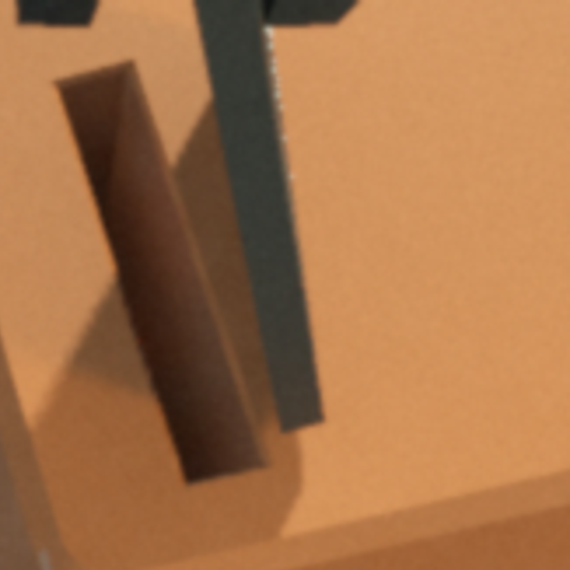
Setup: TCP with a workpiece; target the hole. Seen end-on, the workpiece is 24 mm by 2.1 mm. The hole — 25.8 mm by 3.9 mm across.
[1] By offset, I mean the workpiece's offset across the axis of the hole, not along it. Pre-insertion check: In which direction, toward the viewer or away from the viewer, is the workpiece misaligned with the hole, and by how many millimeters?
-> Away from the viewer, 2 mm

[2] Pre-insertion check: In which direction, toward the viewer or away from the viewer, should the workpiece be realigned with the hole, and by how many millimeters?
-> Toward the viewer, 2 mm

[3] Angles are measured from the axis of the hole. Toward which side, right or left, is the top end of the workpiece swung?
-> left

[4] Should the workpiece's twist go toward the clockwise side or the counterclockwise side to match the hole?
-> counterclockwise

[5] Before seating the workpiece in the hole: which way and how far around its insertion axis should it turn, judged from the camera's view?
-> counterclockwise 10°

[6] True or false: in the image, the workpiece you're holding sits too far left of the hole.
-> False
